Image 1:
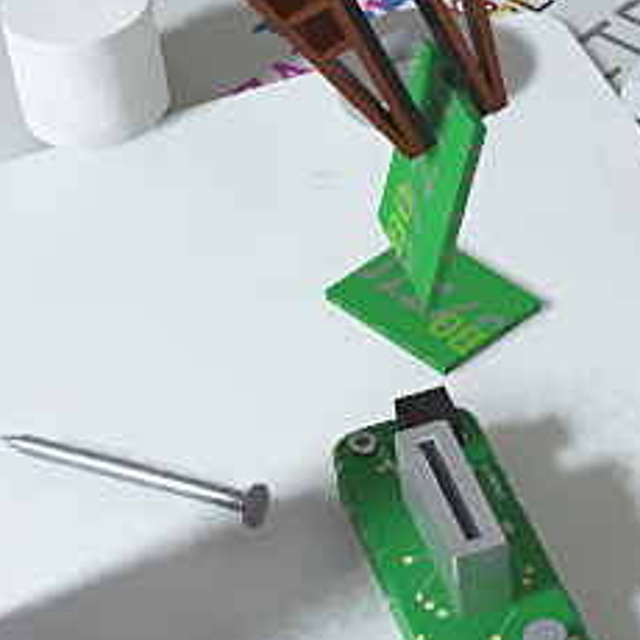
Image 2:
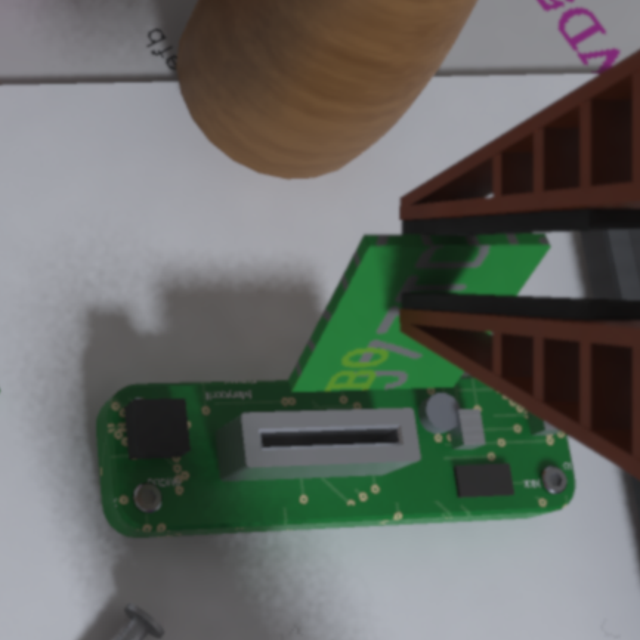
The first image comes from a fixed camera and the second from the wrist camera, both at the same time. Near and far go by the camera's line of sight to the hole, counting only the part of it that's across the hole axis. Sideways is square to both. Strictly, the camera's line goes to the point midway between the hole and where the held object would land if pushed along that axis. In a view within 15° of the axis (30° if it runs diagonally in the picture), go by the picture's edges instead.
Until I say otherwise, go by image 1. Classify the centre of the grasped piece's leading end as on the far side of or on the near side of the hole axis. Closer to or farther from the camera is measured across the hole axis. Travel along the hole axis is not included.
Far side

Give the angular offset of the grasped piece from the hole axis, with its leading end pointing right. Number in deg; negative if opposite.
-19

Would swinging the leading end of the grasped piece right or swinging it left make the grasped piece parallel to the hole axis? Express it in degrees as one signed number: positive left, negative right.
-19

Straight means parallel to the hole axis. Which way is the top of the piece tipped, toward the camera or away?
away

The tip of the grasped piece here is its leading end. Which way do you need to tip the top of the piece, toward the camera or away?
toward

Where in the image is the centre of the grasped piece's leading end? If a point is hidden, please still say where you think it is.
(406, 263)

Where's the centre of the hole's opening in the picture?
(449, 487)

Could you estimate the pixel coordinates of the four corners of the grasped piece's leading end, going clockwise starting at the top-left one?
(376, 217), (389, 218), (438, 309), (425, 309)

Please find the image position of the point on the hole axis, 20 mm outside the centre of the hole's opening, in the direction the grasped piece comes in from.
(437, 394)

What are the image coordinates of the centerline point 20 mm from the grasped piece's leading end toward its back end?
(436, 152)

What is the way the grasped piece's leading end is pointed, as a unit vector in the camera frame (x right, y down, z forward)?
[-0.27, 0.75, 0.60]

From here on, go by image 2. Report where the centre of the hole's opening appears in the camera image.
(331, 437)

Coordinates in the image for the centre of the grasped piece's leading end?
(371, 383)

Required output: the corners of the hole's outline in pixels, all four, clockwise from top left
(261, 431), (398, 427), (400, 442), (263, 447)

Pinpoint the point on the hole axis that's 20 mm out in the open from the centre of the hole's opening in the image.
(382, 411)

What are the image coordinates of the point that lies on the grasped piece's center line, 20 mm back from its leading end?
(423, 298)

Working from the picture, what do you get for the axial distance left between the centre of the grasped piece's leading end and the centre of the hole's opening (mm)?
38.4 mm

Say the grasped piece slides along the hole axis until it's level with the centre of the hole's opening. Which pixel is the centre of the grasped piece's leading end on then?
(274, 437)

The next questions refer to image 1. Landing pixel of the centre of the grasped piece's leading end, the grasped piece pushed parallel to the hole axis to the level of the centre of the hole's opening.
(431, 446)

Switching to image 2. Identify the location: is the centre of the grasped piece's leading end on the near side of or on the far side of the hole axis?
Near side

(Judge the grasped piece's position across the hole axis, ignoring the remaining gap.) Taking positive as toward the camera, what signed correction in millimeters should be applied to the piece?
-9.2 mm
